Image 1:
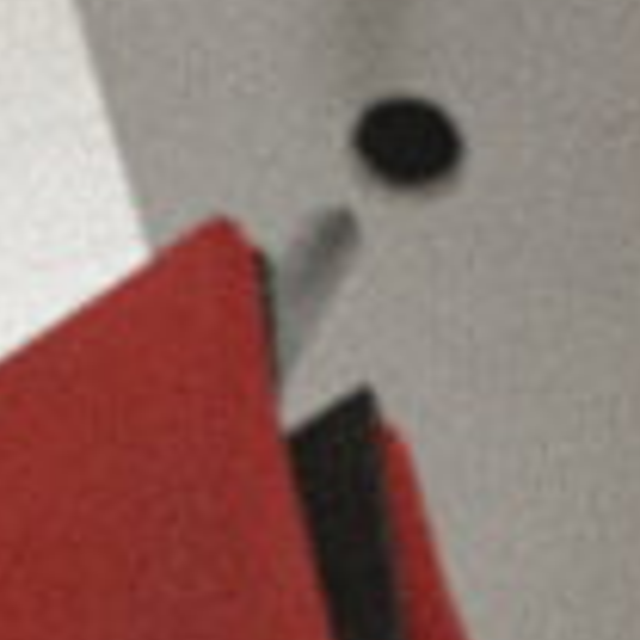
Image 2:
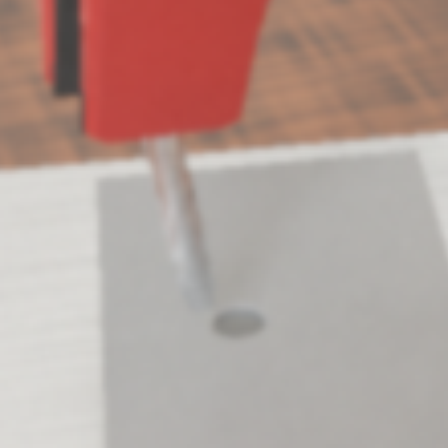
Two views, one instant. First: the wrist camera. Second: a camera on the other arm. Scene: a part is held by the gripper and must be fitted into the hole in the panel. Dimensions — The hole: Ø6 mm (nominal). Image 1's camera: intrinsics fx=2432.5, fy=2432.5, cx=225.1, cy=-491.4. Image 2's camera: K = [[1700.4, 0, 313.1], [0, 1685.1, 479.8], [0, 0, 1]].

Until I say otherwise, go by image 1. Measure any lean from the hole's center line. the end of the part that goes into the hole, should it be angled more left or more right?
left
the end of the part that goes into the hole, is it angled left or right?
right
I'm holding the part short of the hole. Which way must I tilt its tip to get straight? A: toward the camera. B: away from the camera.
A
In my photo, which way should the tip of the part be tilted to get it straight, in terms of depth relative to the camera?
Toward the camera
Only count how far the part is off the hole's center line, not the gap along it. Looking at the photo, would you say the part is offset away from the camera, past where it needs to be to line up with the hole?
Yes
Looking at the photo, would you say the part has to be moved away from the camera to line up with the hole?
No
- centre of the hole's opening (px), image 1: (406, 149)
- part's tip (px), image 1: (336, 230)
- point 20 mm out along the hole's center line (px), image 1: (376, 367)
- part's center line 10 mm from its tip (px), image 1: (284, 311)
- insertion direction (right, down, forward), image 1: [0.14, -0.25, 0.96]
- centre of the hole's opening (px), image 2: (238, 320)
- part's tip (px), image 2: (202, 306)
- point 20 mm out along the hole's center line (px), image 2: (226, 171)
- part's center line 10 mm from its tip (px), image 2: (183, 226)
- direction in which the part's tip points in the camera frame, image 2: [0.17, 0.82, 0.54]
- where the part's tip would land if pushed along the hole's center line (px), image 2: (204, 333)
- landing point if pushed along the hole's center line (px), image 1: (343, 192)
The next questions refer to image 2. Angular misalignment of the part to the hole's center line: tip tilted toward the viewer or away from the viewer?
toward
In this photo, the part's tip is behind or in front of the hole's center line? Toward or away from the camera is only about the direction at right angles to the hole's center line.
in front
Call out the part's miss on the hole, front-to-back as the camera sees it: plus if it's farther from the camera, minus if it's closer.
-2.0 mm
